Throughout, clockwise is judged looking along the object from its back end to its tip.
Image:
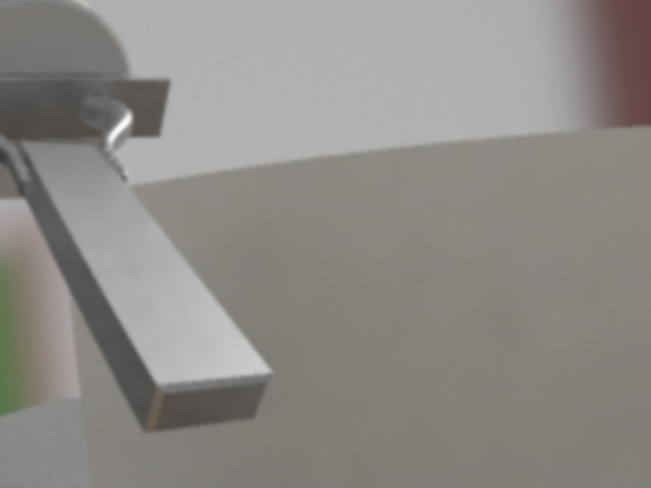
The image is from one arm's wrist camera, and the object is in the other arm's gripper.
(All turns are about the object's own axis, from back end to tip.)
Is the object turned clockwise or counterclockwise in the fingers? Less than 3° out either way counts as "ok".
Counterclockwise
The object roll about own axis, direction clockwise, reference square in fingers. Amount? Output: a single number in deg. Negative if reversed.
-5
